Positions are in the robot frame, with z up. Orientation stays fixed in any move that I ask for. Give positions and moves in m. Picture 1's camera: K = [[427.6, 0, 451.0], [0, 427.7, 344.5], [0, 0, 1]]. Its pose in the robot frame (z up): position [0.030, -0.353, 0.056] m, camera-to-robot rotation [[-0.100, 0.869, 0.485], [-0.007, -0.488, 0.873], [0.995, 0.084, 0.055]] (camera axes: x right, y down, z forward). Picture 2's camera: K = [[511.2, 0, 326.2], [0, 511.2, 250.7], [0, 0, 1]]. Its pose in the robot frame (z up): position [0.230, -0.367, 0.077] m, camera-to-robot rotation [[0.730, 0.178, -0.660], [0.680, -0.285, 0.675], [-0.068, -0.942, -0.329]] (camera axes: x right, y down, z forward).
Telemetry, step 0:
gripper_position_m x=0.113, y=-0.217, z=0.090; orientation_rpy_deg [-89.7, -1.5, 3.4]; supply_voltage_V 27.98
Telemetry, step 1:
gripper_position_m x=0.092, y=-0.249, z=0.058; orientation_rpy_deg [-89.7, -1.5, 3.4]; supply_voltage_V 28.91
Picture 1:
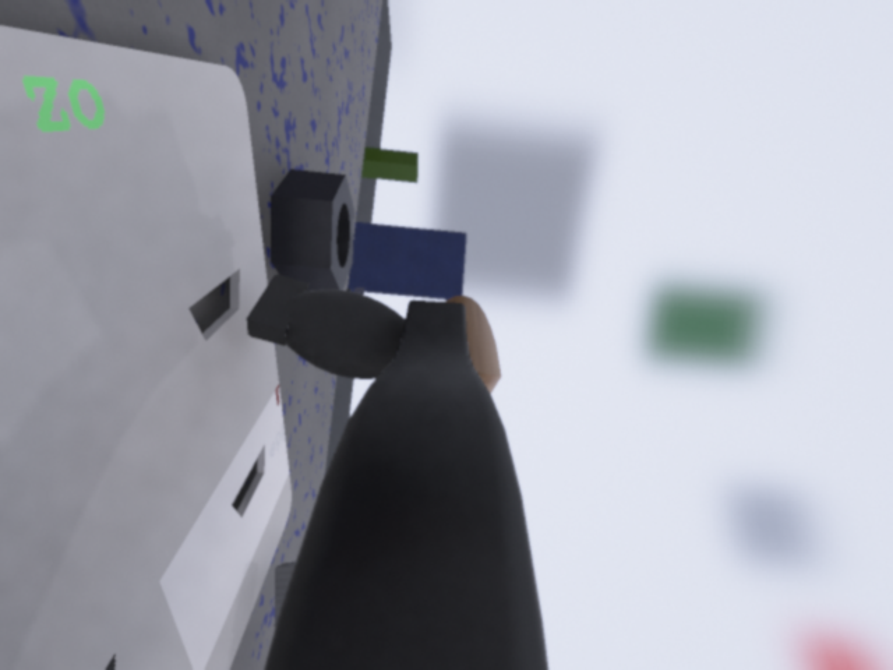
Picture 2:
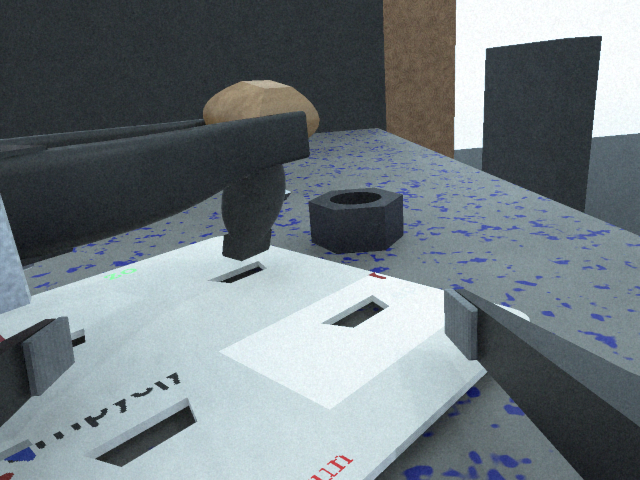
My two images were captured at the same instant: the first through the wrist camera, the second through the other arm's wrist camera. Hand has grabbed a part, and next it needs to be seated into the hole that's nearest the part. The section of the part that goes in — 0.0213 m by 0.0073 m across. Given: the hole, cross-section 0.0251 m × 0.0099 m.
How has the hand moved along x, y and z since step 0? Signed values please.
x=-0.021, y=-0.032, z=-0.032
